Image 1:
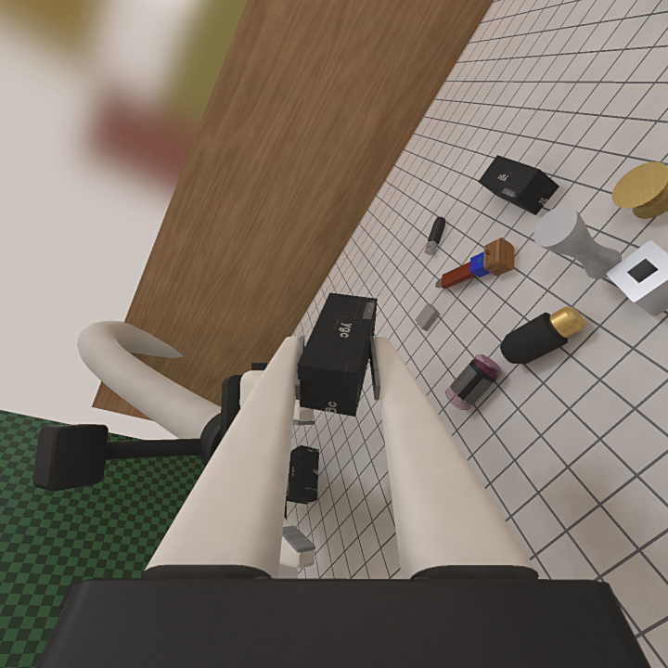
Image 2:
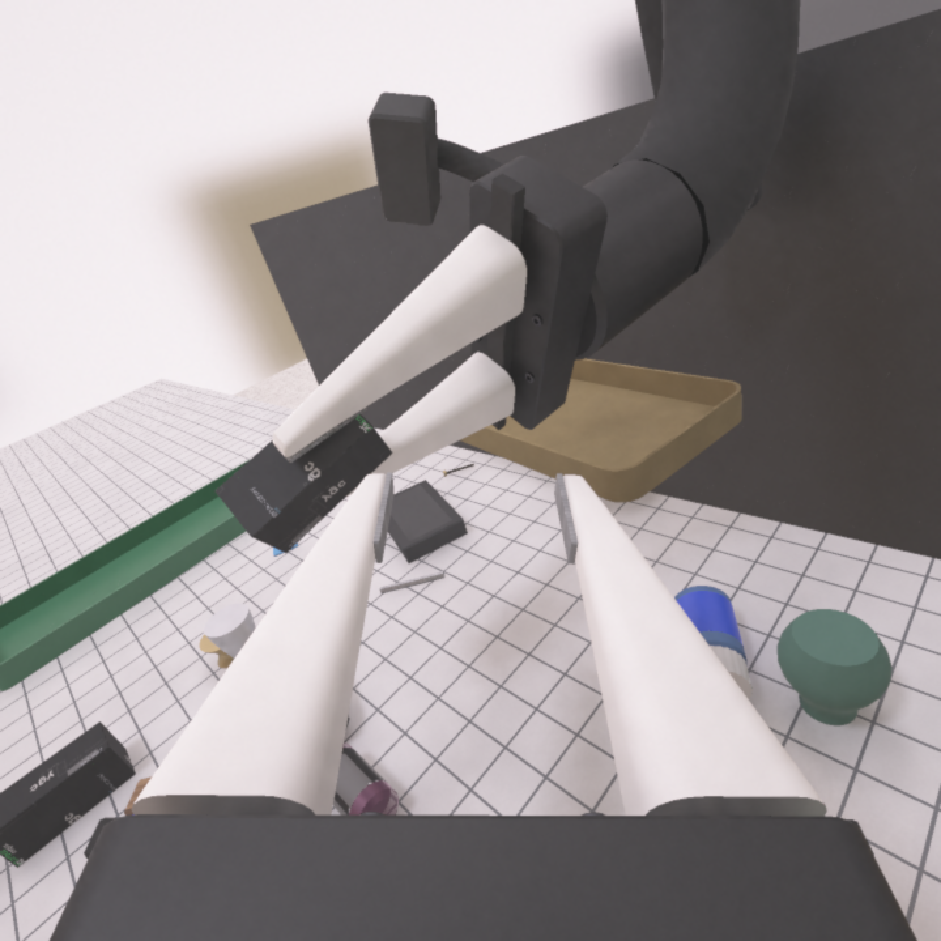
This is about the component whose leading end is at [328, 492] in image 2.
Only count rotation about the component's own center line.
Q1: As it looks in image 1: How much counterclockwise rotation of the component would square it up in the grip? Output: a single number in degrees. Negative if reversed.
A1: 13
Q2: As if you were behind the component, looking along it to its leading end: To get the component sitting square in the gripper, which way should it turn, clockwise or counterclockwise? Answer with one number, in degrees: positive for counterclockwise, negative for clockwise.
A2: 13
